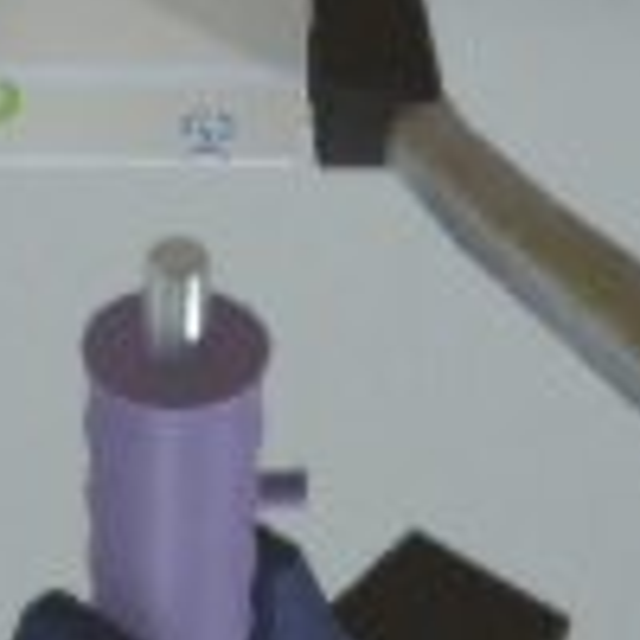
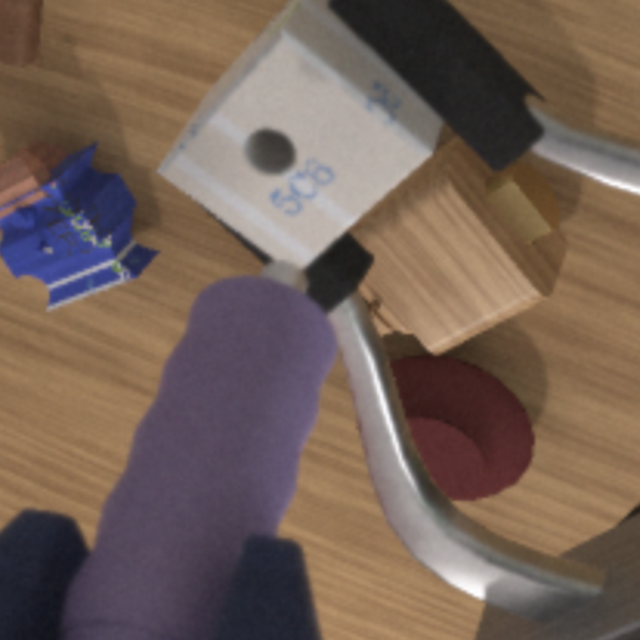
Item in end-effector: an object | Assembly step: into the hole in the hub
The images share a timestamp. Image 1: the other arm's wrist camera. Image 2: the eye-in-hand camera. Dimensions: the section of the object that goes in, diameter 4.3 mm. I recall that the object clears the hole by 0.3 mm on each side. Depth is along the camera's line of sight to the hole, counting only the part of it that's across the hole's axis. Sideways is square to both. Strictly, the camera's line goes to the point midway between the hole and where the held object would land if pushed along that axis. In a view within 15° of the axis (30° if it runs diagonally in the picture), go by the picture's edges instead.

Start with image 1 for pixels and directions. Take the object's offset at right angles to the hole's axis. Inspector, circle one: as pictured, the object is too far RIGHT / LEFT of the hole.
Right
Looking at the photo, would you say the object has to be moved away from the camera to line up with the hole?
Yes
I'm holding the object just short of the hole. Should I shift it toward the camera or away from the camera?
I should shift it away from the camera.
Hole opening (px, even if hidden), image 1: [130, 77]
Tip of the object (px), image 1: [177, 254]
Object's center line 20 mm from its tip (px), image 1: [173, 471]
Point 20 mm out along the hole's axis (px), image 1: [130, 311]
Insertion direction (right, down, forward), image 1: [0.00, -0.89, -0.46]
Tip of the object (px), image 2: [285, 277]
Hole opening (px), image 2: [269, 152]
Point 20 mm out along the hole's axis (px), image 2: [199, 290]
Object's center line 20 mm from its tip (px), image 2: [221, 444]
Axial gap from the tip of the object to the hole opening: 0.91 cm
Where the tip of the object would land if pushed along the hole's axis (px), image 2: [309, 217]
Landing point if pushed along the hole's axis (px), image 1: [180, 139]
